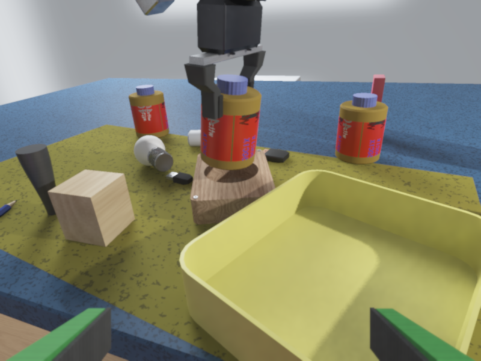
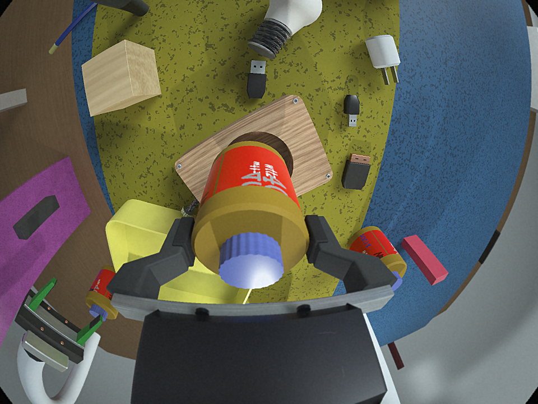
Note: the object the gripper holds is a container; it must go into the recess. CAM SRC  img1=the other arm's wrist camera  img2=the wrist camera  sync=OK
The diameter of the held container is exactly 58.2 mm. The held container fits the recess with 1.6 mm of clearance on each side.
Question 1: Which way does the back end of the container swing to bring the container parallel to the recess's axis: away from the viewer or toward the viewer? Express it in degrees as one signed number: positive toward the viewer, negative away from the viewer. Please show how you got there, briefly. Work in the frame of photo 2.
Leading end at (249, 176)
50 mm back along its center line: (249, 221)
If it were straight, that would be at (249, 211)
The difference has a component of 10.1 px away from the viewer
At about 1.51 px/mm, that's 10.1 / 1.51 = 6.7 mm
Its back end leans asin(6.7 / 50) = 8° that way, so its leading end points toward the viewer
So: 8

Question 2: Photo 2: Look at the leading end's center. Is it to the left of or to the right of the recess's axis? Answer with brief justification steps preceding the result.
Leading end at (249, 176), recess at (257, 167)
Gap along the axis ≈ 17.8 mm
Pushed straight in, it lands at (249, 168)
Its miss has a component of 8.5 px to the left
Scale that way ≈ 1.19 px/mm
Offset = 8.5 / 1.19 = 7.1 mm
So: Left
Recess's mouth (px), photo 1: (231, 170)
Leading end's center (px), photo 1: (227, 158)
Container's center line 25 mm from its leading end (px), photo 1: (228, 136)
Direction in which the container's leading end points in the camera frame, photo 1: [-0.08, 0.86, 0.51]
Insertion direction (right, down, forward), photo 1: [0.04, 0.89, 0.46]
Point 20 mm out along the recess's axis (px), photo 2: (258, 176)
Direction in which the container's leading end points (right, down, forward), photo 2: [-0.09, -0.61, 0.79]
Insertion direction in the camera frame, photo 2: [-0.09, -0.50, 0.86]
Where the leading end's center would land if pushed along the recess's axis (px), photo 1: (228, 172)

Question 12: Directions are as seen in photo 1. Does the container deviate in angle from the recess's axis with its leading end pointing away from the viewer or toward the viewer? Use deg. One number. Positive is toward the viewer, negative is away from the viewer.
-4

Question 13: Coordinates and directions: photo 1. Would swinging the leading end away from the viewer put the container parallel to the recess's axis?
No
